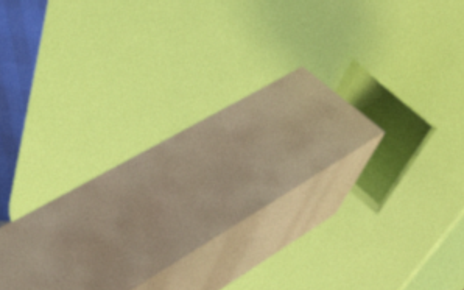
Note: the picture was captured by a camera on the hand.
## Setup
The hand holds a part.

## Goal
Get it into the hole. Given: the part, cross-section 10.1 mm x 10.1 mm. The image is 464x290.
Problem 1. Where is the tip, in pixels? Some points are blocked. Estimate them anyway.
(323, 140)
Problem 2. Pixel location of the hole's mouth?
(362, 136)
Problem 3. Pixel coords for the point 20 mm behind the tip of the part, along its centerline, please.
(181, 225)
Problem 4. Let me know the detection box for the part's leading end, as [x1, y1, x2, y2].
[272, 72, 380, 203]
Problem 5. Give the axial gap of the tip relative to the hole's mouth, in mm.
6.0
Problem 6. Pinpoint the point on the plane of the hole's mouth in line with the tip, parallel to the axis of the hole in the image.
(360, 117)
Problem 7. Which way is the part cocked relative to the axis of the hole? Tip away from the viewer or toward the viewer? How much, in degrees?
0°
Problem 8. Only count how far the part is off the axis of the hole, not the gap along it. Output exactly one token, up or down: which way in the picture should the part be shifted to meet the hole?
down
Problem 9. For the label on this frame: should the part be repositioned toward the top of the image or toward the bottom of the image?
Bottom
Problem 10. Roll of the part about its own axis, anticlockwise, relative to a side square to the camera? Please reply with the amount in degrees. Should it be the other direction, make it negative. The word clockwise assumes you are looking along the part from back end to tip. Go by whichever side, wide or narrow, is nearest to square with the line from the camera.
27
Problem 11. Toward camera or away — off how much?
0.8 mm toward the camera.
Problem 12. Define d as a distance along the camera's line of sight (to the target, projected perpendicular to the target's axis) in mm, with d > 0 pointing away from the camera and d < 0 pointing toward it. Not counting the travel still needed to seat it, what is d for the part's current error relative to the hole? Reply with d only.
-0.8
